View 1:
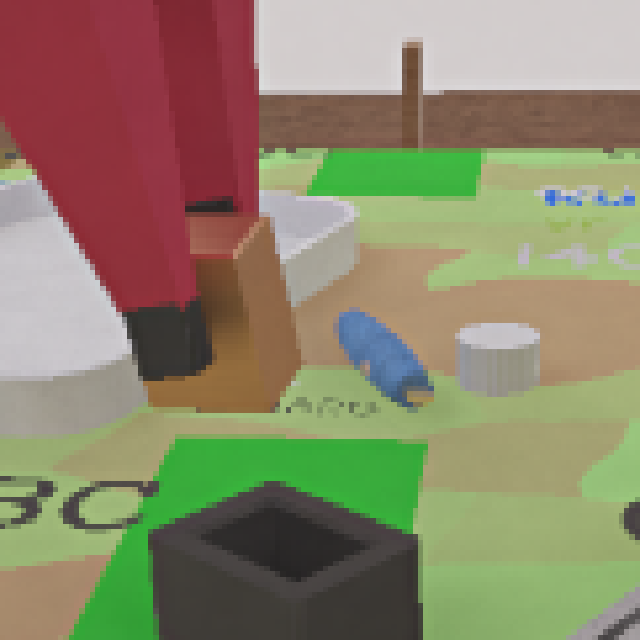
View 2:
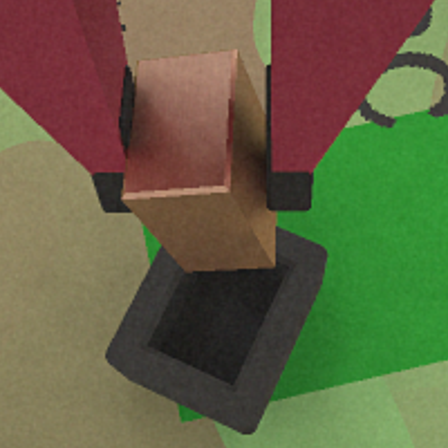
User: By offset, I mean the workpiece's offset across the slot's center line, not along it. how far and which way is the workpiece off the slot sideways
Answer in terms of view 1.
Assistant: 8.0 mm left
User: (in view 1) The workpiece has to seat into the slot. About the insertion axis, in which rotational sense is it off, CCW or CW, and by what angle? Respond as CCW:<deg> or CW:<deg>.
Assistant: CCW:23
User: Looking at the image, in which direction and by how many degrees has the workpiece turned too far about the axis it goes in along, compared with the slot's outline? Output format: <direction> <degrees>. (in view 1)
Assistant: counterclockwise 23
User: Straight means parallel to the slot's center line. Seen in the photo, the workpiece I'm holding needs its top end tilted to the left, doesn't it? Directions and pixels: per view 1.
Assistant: No
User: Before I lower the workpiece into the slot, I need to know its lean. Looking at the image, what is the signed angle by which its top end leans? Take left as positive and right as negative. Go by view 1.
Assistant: 10°
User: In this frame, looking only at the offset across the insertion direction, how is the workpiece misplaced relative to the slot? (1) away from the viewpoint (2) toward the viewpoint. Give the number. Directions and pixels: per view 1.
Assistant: 1
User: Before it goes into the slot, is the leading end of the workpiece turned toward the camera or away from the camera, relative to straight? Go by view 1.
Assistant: away
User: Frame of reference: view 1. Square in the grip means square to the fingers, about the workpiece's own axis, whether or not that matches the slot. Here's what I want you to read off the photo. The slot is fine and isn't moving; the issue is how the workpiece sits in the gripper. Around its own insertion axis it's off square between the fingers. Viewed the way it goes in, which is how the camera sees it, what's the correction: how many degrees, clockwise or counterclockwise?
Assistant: 2 degrees counterclockwise
